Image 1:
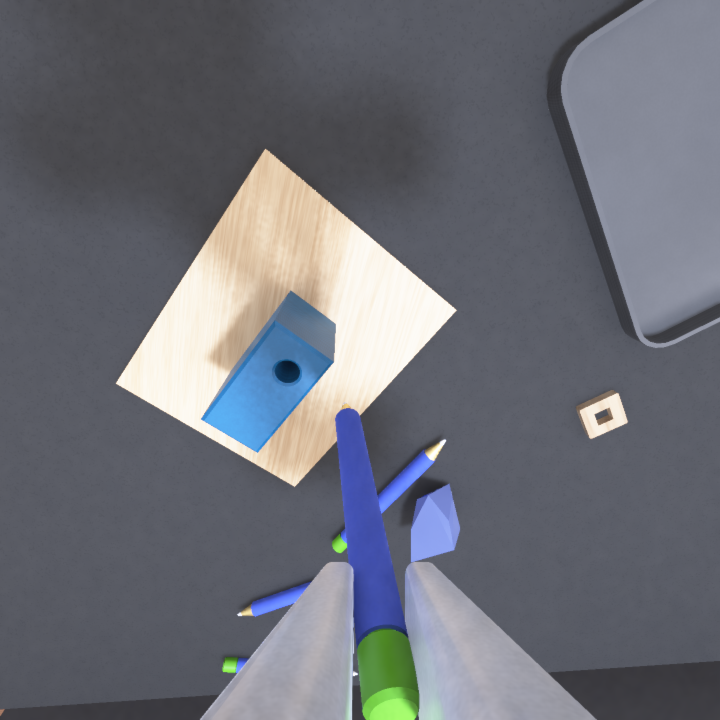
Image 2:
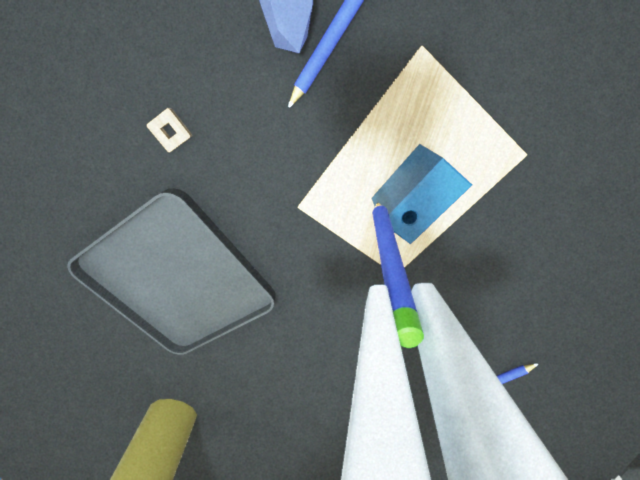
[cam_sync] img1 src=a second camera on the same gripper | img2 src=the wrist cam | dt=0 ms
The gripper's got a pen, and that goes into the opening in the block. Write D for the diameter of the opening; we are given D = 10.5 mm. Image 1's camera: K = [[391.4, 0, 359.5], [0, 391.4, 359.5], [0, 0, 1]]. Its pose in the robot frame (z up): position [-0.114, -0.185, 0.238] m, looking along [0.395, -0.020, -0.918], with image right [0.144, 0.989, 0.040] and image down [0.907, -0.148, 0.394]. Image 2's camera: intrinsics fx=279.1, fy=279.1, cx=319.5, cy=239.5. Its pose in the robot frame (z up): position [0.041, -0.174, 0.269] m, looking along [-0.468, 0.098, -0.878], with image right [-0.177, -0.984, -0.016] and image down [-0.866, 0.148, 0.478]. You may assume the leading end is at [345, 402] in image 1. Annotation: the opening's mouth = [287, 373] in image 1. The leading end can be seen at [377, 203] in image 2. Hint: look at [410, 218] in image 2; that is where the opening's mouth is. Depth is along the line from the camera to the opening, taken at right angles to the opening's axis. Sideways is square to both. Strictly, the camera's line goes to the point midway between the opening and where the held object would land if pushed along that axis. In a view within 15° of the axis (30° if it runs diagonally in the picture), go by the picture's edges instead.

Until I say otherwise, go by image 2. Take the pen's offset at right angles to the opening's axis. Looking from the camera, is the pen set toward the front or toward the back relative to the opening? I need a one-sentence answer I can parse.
It is set toward the front.

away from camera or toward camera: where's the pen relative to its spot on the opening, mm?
toward camera, 23 mm

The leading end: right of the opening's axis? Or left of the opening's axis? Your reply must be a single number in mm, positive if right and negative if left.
-14

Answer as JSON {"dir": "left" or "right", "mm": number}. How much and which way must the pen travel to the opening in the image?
{"dir": "right", "mm": 14}

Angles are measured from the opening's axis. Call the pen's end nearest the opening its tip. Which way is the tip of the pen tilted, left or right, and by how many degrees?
Right, 5 degrees

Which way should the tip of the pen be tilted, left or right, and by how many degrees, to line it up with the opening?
Left, 5 degrees

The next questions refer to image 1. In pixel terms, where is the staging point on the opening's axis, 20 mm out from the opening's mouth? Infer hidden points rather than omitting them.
[279, 396]

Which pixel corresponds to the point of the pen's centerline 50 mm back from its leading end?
[356, 475]

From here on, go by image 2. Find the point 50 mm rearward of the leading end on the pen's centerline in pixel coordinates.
[387, 242]

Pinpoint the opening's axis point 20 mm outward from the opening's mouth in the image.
[418, 231]

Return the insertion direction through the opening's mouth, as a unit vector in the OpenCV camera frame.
[0.02, -0.48, 0.88]

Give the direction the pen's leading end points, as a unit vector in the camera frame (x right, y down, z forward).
[0.08, -0.52, 0.85]

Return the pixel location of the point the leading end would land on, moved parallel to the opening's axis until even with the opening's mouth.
[377, 201]

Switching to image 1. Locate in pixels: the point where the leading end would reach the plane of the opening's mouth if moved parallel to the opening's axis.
[345, 399]
